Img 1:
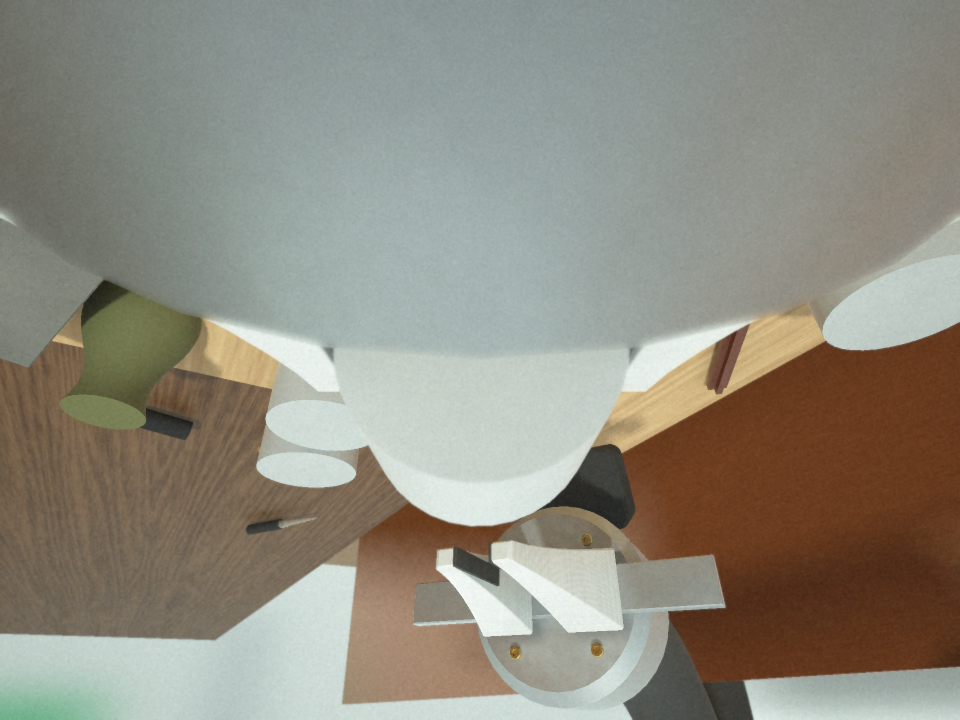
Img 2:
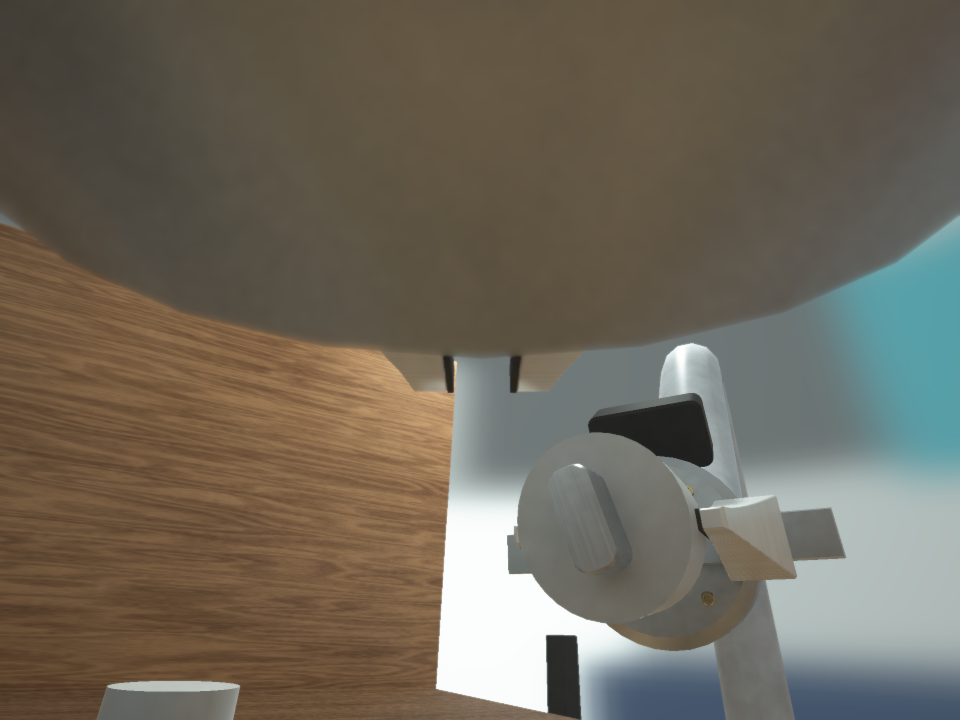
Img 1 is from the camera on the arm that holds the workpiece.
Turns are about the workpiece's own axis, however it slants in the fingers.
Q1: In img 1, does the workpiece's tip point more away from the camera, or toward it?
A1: Away
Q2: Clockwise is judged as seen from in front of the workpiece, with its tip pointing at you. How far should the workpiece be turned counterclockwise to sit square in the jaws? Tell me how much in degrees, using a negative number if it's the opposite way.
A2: -14.6
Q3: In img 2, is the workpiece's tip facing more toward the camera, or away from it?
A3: Toward
